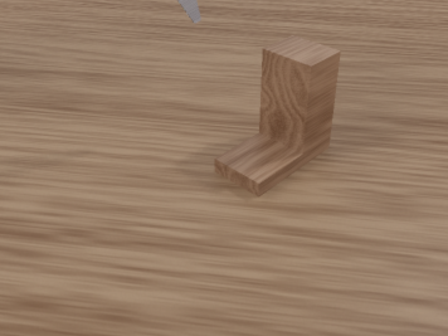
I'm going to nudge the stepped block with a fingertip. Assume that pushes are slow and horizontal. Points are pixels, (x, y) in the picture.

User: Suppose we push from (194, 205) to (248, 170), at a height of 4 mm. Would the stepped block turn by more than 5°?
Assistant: No.
